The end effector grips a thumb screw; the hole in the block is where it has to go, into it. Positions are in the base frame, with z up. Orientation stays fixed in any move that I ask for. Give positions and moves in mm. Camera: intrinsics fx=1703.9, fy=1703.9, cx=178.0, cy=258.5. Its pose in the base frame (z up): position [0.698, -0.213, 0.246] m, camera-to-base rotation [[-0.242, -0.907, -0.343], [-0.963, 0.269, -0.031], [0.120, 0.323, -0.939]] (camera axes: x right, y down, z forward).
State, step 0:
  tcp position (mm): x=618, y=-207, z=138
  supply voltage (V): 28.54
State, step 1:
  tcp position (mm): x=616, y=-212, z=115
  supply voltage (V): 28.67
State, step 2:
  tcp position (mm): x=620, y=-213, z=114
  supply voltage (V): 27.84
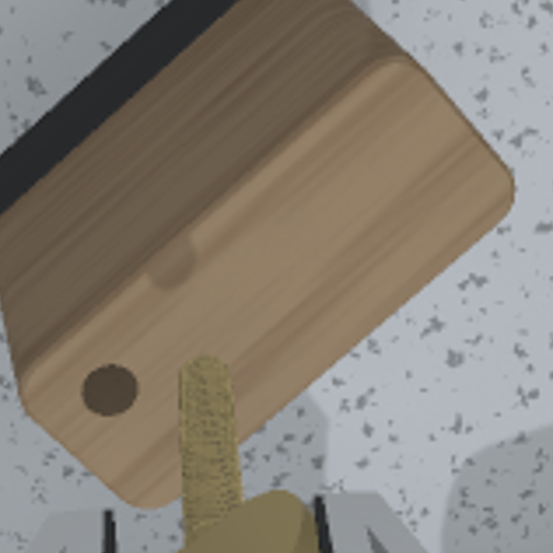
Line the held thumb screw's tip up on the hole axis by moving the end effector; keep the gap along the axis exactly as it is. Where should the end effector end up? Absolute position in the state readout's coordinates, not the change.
x=618, y=-203, z=114
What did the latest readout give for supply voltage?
27.84 V
